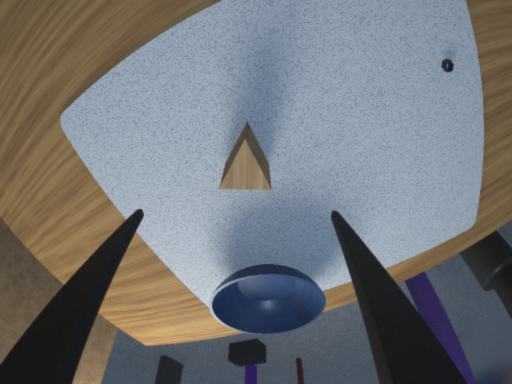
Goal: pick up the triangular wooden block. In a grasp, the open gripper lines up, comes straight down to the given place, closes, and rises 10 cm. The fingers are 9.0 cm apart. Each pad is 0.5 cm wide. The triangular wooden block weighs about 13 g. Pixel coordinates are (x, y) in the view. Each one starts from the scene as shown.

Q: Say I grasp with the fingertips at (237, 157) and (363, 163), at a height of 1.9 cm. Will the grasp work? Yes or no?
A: No

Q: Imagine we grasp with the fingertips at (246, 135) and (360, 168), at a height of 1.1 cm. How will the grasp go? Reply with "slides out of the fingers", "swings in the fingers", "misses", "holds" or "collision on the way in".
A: collision on the way in
